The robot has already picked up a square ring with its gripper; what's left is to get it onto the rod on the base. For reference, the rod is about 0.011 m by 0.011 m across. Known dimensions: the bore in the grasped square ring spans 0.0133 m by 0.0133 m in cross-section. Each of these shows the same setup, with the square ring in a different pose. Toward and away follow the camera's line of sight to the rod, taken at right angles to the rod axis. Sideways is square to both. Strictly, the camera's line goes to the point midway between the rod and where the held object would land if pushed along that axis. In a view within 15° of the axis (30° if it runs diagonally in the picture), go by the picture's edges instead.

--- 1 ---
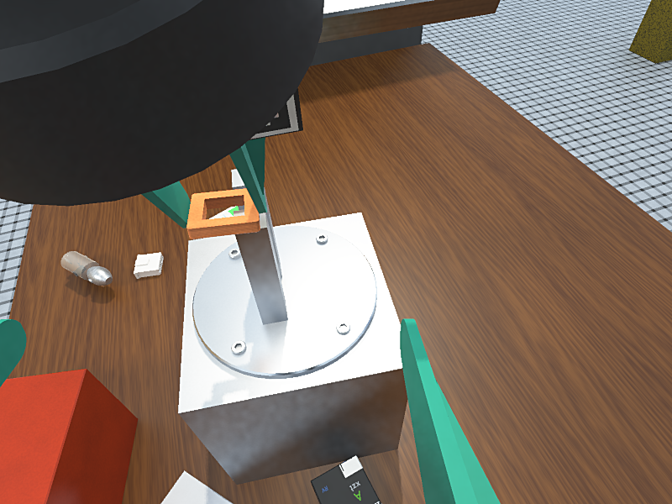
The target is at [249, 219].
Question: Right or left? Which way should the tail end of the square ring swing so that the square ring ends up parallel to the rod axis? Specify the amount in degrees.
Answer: left, 5°
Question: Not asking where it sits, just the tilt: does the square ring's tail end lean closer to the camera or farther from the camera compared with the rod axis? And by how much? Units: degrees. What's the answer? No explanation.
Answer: farther, 9°
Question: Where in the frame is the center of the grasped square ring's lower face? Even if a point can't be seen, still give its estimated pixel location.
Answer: [226, 217]
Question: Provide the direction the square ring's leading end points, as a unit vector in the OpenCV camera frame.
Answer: [0.01, 0.79, 0.61]
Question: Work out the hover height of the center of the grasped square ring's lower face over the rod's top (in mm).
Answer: 3 mm

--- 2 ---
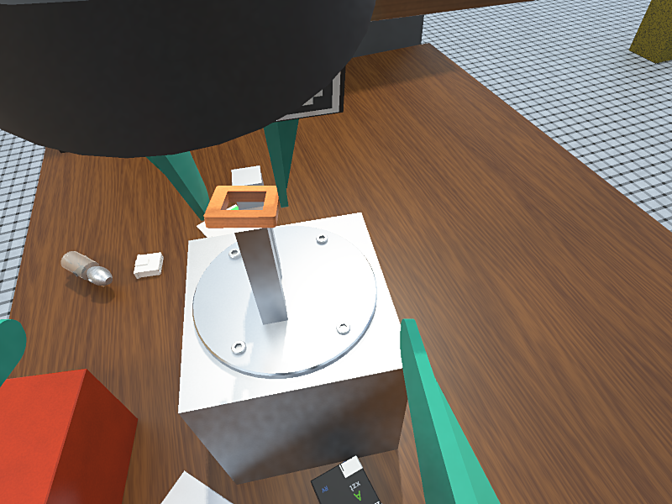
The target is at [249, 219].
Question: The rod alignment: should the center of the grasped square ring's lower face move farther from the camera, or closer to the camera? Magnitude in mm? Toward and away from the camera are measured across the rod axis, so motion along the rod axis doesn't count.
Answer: 0 mm
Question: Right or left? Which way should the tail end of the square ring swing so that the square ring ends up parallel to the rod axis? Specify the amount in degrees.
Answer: left, 7°
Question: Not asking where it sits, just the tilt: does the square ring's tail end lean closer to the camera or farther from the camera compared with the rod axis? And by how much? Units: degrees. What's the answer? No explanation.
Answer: farther, 12°
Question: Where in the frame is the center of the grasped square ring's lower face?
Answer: [245, 211]
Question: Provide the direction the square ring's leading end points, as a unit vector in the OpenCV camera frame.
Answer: [-0.02, 0.82, 0.57]
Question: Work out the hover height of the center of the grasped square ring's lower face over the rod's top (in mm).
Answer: 4 mm

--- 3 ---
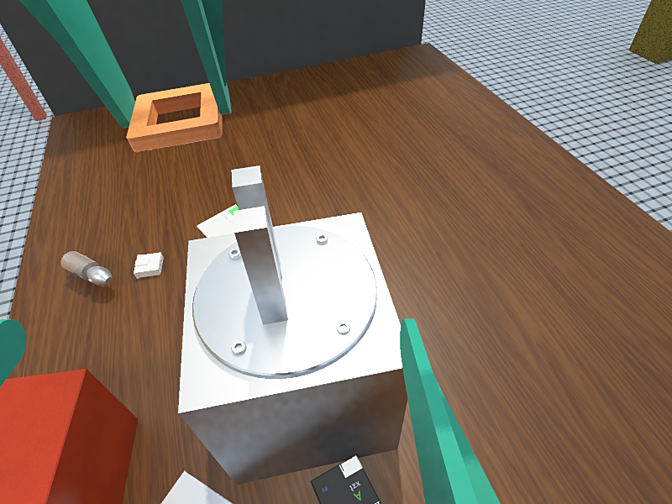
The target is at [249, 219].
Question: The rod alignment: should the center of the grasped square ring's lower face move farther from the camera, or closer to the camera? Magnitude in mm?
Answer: farther, 1 mm
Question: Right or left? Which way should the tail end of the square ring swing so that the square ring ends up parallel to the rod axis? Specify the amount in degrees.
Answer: right, 2°
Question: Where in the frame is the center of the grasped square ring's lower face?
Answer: [180, 122]
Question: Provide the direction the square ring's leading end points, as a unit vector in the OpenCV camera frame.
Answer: [0.08, 0.66, 0.74]
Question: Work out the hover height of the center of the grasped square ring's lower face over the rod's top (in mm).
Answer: 40 mm

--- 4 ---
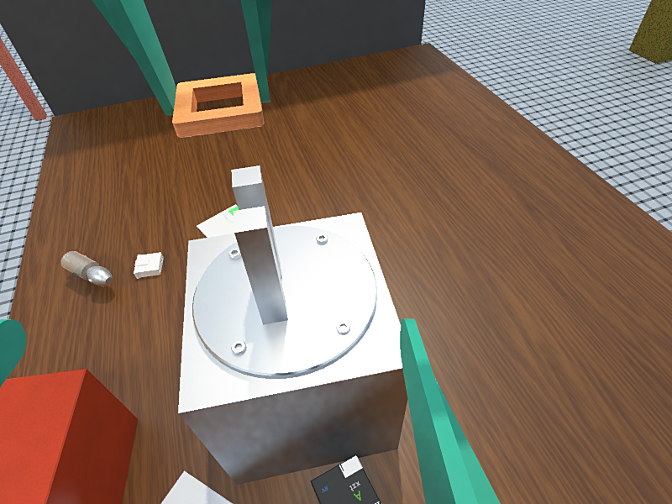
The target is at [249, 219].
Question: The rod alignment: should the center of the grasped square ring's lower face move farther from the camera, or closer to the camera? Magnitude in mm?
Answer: 0 mm
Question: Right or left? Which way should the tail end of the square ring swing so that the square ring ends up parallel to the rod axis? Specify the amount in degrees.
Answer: 0°
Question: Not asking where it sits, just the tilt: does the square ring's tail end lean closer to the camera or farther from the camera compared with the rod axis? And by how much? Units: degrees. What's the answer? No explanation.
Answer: 0°
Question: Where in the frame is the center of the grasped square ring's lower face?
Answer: [221, 111]
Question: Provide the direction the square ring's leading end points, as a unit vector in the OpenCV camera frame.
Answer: [0.04, 0.67, 0.74]
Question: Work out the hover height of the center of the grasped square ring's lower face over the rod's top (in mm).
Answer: 40 mm

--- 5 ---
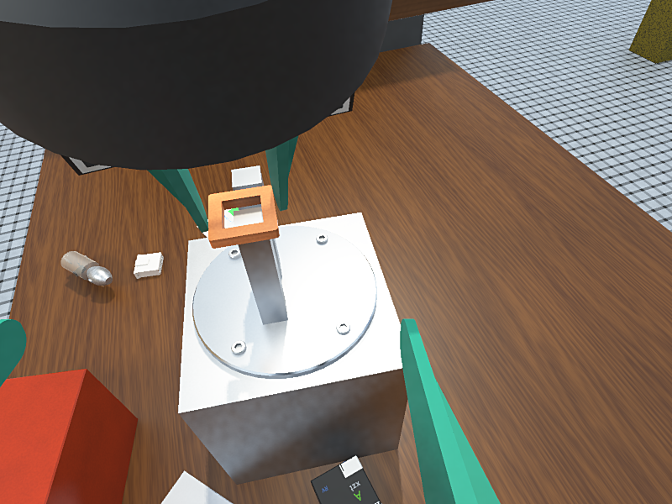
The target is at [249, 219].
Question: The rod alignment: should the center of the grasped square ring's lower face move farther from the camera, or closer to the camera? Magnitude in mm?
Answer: farther, 1 mm
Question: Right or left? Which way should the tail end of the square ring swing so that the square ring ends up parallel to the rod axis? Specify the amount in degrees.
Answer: 0°
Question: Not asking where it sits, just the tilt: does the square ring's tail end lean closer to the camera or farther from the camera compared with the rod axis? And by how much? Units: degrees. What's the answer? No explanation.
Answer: closer, 2°
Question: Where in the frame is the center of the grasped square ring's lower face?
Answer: [244, 220]
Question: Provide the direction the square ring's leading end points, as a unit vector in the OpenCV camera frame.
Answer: [0.04, 0.65, 0.76]
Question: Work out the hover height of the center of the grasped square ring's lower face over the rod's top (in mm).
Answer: 1 mm

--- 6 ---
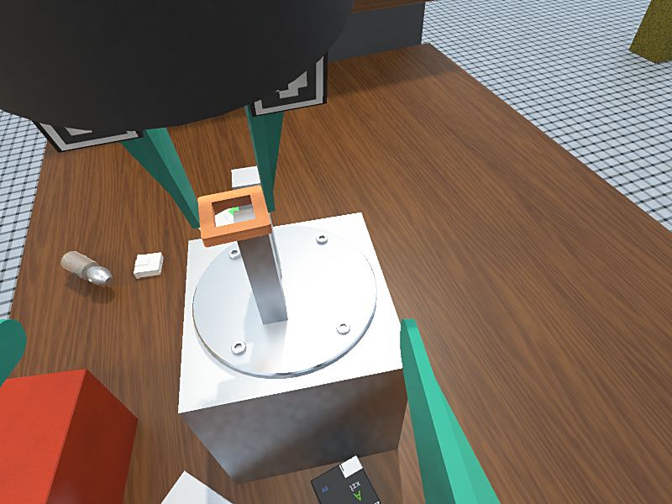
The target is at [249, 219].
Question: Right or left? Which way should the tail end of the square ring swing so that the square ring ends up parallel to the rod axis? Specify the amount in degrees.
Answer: left, 1°
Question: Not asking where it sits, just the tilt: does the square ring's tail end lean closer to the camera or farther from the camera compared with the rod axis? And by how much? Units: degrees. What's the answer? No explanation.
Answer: farther, 2°
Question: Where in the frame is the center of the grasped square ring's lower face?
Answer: [235, 219]
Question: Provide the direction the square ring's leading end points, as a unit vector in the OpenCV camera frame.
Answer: [0.04, 0.70, 0.71]
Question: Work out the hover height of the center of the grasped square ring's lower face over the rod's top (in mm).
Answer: 1 mm
